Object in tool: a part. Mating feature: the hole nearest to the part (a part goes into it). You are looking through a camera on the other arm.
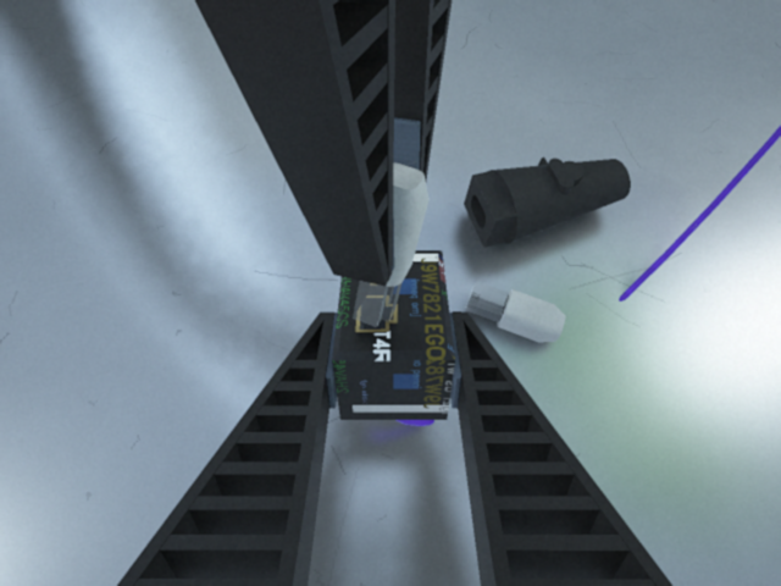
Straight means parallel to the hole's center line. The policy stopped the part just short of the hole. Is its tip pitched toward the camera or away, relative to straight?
Its tip is pitched toward the camera.
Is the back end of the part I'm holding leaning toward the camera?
No.
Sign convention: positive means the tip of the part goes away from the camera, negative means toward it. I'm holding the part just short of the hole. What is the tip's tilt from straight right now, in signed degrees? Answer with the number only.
-3
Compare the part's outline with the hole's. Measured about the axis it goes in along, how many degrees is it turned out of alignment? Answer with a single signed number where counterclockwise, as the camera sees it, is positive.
-19 degrees
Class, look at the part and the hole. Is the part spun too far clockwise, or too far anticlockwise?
clockwise
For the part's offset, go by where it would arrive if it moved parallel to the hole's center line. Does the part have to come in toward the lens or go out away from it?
out
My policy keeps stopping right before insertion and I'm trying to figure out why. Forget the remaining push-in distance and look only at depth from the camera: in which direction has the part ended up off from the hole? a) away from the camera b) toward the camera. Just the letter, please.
b
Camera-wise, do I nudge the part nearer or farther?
farther
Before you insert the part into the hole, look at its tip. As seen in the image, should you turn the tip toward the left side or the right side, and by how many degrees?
The right side, 11 degrees
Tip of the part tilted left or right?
Left
